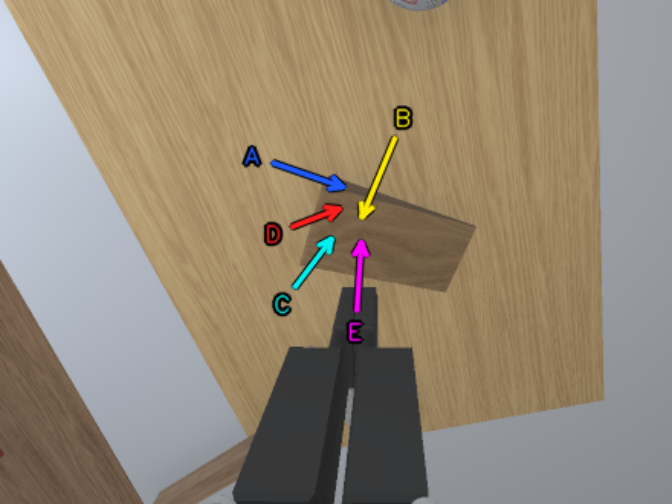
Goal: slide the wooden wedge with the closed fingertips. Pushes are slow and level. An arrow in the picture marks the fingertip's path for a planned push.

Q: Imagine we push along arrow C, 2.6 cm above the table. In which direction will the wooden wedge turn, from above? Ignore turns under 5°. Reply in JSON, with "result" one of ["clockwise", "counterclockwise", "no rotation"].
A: {"result": "clockwise"}
